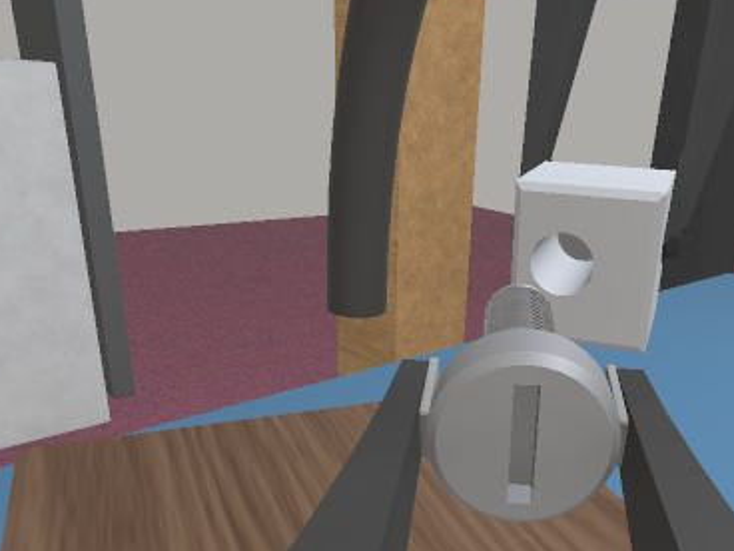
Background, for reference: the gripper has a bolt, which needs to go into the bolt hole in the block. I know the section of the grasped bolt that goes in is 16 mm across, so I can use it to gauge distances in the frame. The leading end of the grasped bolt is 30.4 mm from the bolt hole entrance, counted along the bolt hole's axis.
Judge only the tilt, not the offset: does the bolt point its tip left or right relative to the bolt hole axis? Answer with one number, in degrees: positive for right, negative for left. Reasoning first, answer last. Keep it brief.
Tip at (517, 315)
50 mm back along its center line: (521, 411)
If it were straight, that would be at (445, 410)
The difference has a component of 74.3 px right
At about 5.66 px/mm, that's 74.3 / 5.66 = 13.1 mm
Its tail end leans asin(13.1 / 50) = 15° that way, so its tip points left
Answer: -15

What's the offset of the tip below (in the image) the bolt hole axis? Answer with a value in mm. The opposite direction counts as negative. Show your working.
Tip at (517, 315), bolt hole at (561, 264)
Gap along the axis ≈ 30.4 mm
Pushed straight in, it lands at (546, 278)
Its miss has a component of 14.9 px toward the bottom of the picture
Scale that way ≈ 3.66 px/mm
Offset = 14.9 / 3.66 = 4.1 mm
Answer: 4.1

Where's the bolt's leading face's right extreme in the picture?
(549, 315)

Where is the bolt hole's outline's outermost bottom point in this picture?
(560, 295)

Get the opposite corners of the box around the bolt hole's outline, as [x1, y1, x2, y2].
[530, 232, 593, 295]

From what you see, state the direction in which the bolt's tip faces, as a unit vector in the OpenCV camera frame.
[0.04, -0.43, 0.90]
